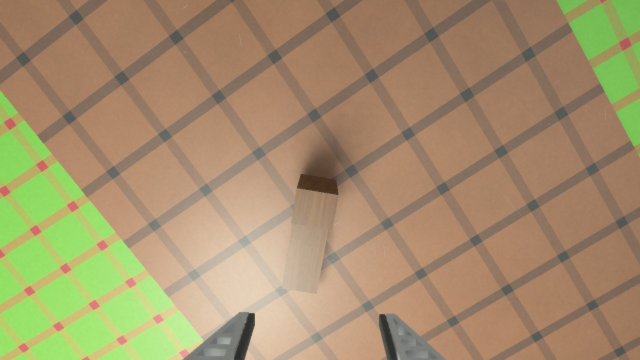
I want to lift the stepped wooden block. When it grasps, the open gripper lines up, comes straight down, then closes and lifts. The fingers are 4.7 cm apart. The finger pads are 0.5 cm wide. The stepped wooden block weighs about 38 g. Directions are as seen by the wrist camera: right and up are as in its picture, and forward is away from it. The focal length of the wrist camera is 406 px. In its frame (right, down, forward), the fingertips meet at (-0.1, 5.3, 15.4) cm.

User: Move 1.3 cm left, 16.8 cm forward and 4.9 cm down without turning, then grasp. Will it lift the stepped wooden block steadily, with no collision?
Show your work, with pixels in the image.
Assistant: Open fingertips: (272, 307) and (331, 308)
Their height above the table: 2.2 cm
Way in: clear.
Between the pads: nothing. They close 7.3 cm to the side of it.
Answer: No.
